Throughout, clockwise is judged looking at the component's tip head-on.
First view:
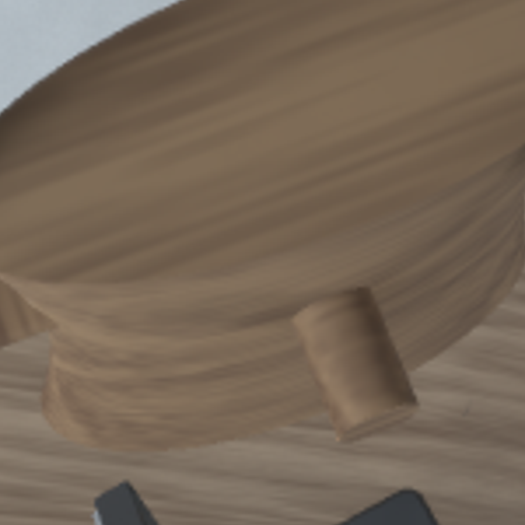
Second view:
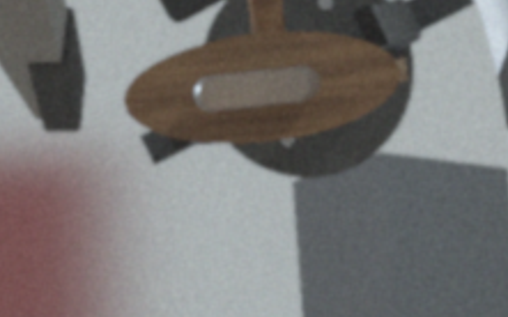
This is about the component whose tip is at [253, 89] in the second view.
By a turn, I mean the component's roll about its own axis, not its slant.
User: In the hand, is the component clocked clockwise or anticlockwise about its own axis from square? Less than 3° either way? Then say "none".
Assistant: Clockwise

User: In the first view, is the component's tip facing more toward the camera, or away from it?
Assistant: Away

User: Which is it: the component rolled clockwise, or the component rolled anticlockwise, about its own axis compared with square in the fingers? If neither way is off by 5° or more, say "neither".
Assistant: Clockwise
